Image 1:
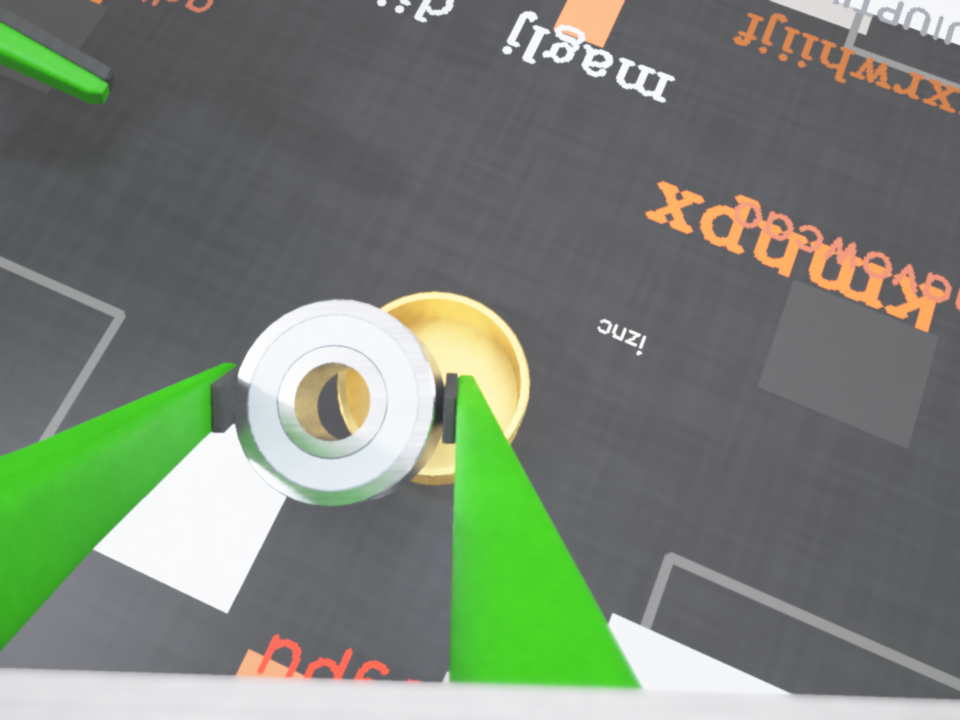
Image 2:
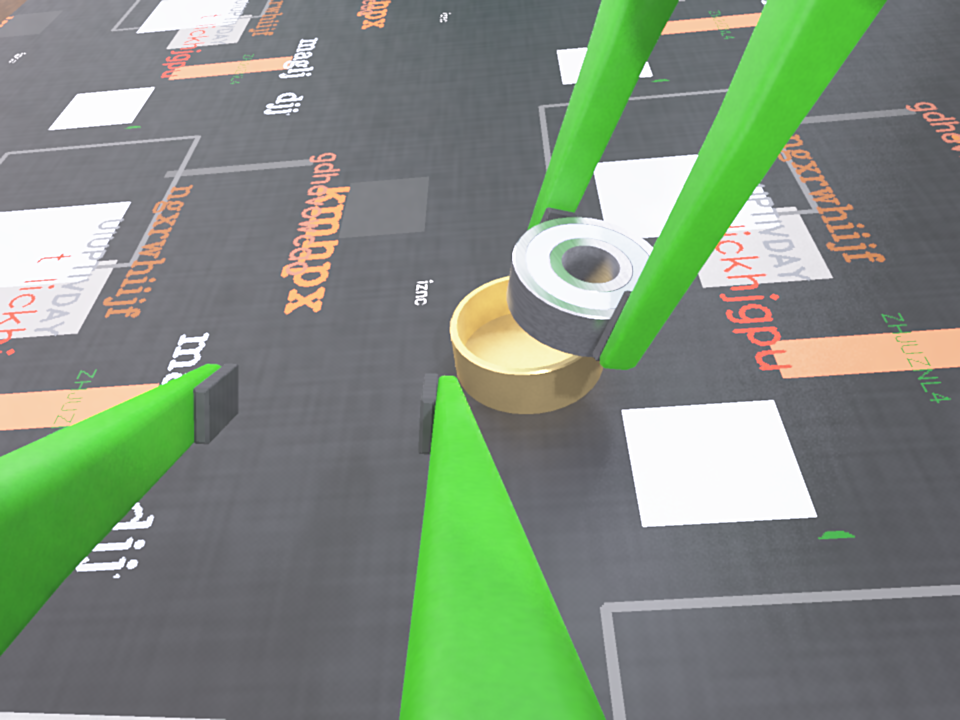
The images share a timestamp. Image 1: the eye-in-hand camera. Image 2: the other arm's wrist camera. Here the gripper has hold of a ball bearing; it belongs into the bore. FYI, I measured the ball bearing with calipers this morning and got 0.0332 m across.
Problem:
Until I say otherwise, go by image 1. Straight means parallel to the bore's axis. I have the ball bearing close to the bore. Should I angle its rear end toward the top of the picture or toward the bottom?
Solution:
Top

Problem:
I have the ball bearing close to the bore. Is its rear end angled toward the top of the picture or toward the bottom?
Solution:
Bottom

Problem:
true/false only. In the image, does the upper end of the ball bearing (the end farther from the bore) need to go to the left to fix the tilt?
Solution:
false

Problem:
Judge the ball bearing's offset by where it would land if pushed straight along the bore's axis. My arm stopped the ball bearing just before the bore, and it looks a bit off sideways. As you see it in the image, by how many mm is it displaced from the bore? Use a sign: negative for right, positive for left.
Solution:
+14 mm

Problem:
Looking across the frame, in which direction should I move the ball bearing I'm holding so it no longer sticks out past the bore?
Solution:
To the right.

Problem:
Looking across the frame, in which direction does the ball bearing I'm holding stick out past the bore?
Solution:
To the left.

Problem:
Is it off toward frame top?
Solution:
No

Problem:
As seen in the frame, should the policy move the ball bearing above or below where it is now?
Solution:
Above

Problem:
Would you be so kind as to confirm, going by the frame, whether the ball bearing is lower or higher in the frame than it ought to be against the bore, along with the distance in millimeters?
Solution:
Lower, 7 mm
